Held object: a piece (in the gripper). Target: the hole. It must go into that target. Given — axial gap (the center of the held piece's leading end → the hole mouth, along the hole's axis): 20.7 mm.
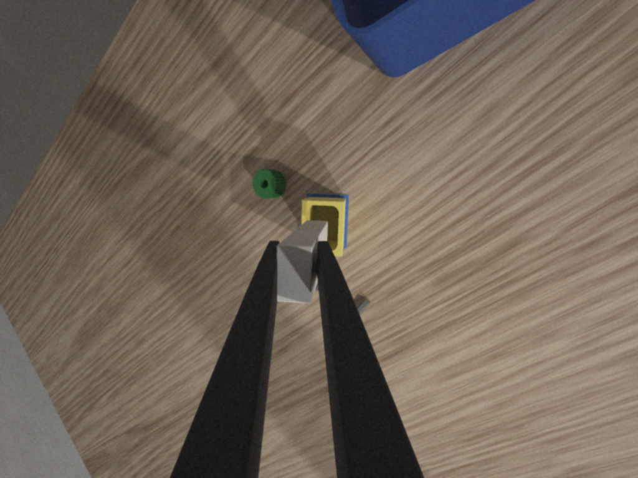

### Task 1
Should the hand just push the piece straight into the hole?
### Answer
Yes. It's lined up and straight, so push it straight in.
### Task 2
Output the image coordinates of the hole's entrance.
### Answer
(321,228)
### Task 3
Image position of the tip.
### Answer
(316,238)
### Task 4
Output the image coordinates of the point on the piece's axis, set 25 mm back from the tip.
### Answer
(310,247)
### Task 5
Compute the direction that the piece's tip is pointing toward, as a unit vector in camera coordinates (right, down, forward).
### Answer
[0.10, -0.17, 0.98]
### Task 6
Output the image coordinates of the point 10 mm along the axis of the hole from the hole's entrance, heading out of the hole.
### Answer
(320,230)
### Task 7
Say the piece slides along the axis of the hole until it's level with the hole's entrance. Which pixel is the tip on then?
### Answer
(320,232)
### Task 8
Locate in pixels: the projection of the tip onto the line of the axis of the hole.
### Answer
(318,233)
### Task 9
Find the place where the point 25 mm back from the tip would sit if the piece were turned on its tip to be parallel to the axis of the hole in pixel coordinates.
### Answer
(310,247)
